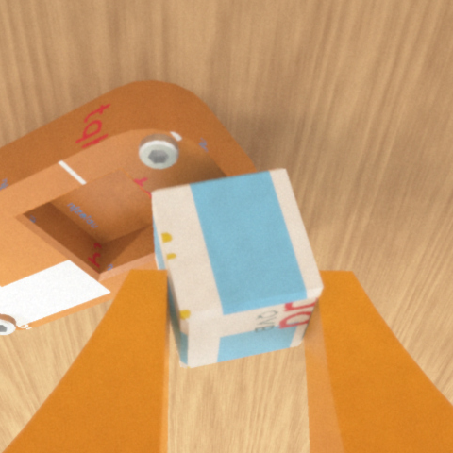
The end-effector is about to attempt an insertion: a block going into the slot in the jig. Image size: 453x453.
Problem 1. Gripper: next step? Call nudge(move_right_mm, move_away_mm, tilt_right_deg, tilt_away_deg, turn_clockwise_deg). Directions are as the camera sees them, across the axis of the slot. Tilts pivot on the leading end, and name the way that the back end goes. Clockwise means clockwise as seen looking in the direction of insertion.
nudge(-17.1, 12.2, -13, -8, -33)

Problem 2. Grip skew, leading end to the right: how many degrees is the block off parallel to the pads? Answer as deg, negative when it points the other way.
-12.9

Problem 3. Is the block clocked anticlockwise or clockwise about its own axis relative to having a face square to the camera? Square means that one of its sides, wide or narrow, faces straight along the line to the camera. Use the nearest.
Clockwise
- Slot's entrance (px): (108,230)
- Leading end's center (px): (214,211)
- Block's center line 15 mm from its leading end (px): (238,297)
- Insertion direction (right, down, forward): [-0.01, -0.86, 0.51]
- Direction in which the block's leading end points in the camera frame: [-0.23, -0.90, 0.37]
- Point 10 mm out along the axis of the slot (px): (104,278)
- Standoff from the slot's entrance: 5.0 mm
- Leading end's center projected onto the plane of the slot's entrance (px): (214,187)
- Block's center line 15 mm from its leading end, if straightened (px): (215,292)
